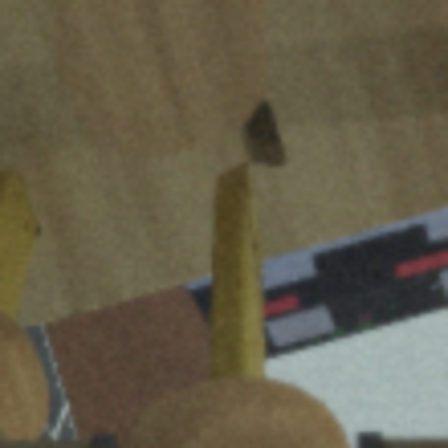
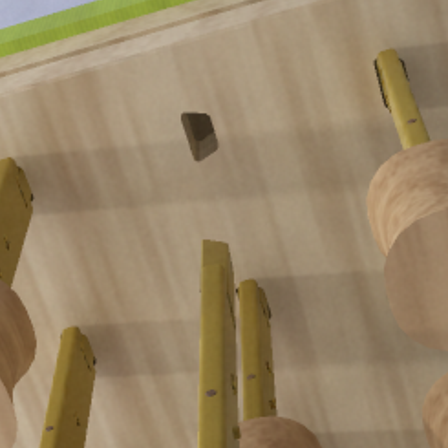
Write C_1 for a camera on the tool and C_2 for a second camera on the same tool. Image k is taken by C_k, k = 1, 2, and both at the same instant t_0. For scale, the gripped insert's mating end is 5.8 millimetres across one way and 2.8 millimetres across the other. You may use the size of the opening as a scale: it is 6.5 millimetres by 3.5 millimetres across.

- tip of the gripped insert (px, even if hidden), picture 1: [237, 195]
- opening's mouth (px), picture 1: [260, 136]
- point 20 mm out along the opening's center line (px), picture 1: [263, 211]
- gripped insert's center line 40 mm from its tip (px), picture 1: [238, 422]
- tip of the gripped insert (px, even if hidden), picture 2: [218, 258]
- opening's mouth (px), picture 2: [200, 134]
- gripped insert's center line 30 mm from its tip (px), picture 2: [219, 402]
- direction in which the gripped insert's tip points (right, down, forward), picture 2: [0.00, -0.48, 0.88]
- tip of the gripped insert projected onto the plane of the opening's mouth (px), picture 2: [217, 165]
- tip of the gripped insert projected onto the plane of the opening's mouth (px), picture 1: [237, 95]
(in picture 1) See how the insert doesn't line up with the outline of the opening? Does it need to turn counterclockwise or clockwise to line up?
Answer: counterclockwise
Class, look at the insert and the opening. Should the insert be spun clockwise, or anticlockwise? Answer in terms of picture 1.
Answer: anticlockwise
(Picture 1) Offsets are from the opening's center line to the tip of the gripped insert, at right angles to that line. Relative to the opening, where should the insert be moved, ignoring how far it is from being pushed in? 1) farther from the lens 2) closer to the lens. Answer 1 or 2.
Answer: 1
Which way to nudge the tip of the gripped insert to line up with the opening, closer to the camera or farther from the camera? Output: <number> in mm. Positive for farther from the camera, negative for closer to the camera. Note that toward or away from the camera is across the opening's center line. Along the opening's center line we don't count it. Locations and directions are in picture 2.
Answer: -3.9
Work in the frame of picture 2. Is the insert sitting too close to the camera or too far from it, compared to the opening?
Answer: Too far
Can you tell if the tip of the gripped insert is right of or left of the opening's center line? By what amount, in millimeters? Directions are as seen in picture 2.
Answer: right, 2.1 mm
